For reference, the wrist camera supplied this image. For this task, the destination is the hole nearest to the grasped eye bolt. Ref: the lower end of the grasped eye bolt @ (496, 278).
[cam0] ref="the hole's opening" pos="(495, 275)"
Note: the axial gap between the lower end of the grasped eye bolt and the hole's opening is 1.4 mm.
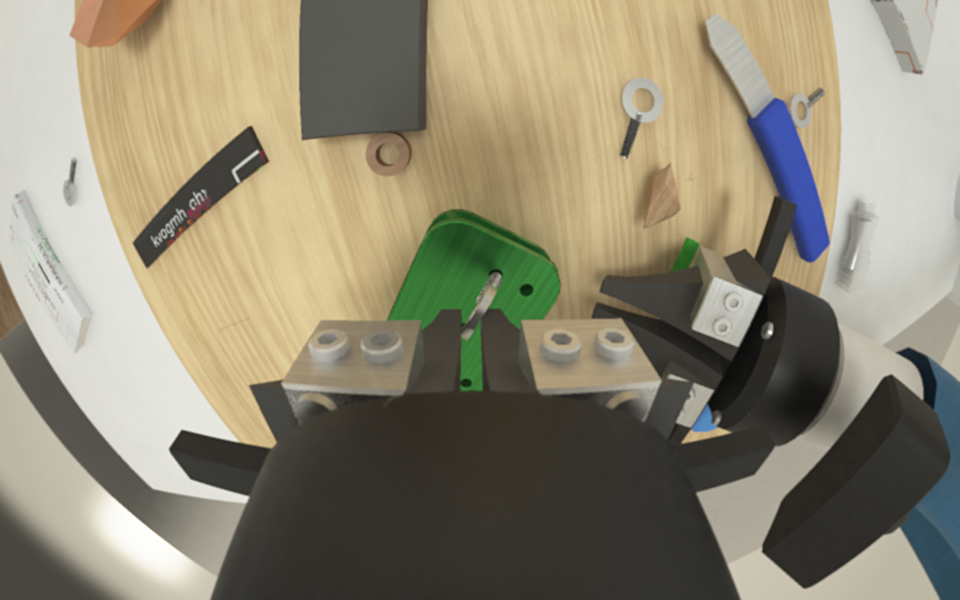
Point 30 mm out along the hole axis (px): (503, 328)

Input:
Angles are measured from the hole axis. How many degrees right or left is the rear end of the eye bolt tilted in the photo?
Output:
16° left.
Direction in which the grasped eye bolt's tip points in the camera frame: [0.26, -0.47, 0.85]

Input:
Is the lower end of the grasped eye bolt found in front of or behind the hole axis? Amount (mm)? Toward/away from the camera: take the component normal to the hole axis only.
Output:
0 mm
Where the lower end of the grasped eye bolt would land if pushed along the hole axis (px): (495, 276)

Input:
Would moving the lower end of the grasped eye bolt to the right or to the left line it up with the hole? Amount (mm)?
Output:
0 mm
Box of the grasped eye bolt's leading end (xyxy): [489, 272, 502, 284]
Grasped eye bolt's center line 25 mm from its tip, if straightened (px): (502, 321)

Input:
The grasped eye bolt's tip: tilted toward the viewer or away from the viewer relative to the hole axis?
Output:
Away

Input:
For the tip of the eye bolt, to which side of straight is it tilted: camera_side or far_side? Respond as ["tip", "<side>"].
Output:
["tip", "far_side"]
